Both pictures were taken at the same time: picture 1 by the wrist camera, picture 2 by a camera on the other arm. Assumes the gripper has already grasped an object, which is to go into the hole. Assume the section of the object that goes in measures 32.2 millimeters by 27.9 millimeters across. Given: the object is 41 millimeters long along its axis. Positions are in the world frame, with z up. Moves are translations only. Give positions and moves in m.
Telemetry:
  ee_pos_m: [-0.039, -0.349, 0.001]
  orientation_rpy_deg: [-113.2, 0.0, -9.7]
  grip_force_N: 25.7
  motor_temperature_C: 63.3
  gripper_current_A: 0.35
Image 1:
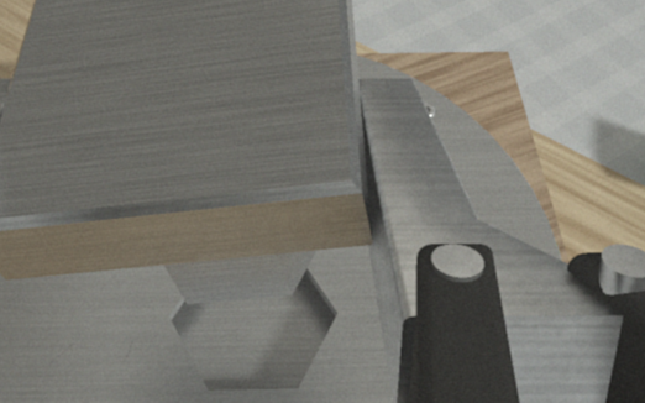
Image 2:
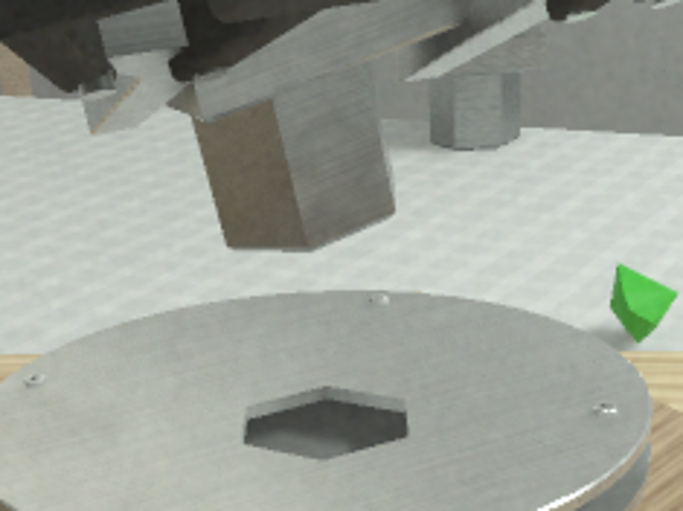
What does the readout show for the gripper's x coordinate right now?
-0.039 m

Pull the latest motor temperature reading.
63.3 C
